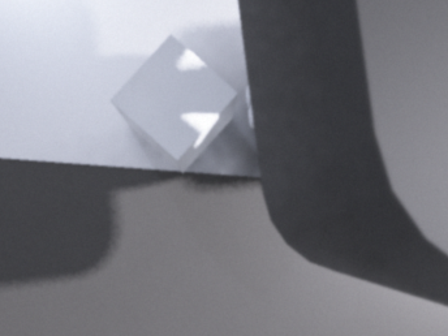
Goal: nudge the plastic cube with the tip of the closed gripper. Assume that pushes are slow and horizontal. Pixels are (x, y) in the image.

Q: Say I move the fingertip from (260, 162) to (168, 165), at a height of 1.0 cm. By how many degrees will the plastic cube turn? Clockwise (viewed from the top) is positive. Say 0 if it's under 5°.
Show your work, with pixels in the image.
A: In the image, it goes mostly left.
The center of mass is at (177, 110). Projected to the push's height, it's at (178, 114).
The push's line passes below the center of mass.
Pushing left, below the center of mass, turns it clockwise.
Answer: 39
